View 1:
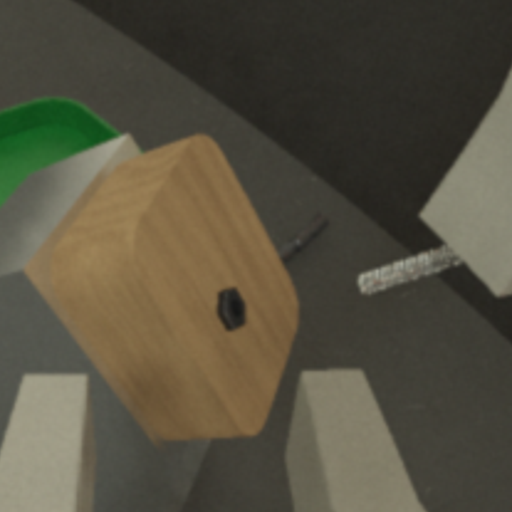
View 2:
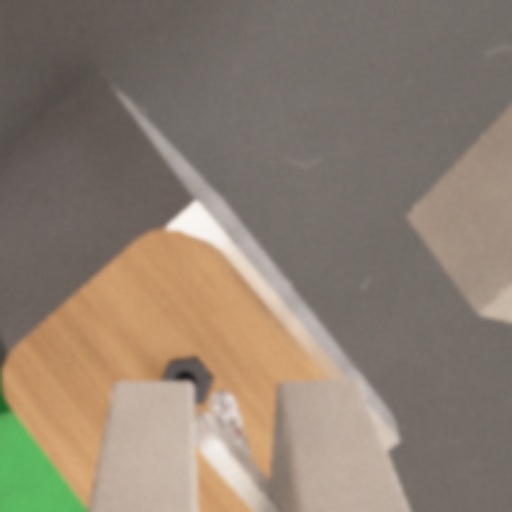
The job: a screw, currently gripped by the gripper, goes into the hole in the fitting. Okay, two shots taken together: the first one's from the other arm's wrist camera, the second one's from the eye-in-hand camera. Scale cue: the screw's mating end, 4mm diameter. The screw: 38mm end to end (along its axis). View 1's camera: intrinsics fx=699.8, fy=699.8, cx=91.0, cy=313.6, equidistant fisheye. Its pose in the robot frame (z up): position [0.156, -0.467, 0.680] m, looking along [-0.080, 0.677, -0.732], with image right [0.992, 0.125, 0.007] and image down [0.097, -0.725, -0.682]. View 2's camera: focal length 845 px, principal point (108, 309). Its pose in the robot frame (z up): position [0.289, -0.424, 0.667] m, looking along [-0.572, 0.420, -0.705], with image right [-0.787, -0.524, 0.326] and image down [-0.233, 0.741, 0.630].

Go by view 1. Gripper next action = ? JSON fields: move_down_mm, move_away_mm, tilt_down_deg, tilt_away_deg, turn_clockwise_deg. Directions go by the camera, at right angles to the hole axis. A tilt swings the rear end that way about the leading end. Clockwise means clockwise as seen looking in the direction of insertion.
{"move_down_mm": 0.0, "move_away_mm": 13.4, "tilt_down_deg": 7, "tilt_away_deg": 12, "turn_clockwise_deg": 0}
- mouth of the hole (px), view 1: (236, 308)
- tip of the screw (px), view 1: (363, 284)
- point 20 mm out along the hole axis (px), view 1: (312, 294)
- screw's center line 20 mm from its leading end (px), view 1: (450, 255)
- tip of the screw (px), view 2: (222, 402)
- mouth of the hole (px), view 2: (185, 382)
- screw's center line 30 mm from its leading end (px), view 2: (235, 458)
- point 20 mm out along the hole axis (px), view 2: (162, 392)
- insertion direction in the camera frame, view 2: [0.29, -0.01, 0.96]
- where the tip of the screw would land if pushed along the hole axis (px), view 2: (252, 380)
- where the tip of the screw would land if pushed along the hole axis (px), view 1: (207, 313)
